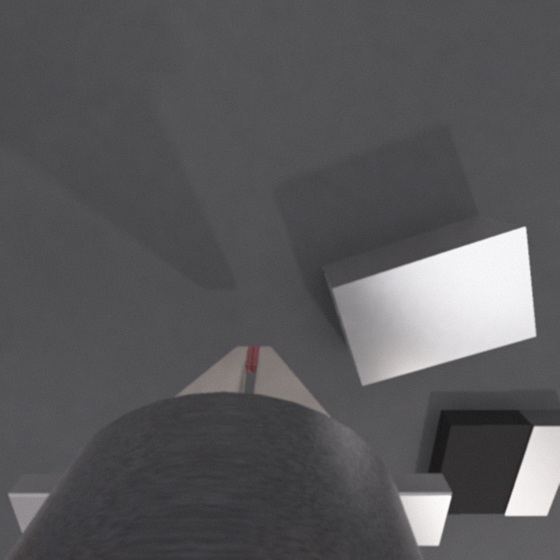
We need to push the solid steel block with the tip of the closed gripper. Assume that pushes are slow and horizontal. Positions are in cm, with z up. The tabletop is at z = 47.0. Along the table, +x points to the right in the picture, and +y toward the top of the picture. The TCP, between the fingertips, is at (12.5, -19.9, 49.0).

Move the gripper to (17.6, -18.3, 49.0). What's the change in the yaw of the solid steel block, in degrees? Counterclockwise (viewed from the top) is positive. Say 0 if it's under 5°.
0

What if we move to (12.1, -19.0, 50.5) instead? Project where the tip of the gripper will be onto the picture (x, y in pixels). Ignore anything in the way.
(240, 351)

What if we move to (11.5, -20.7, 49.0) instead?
(232, 365)
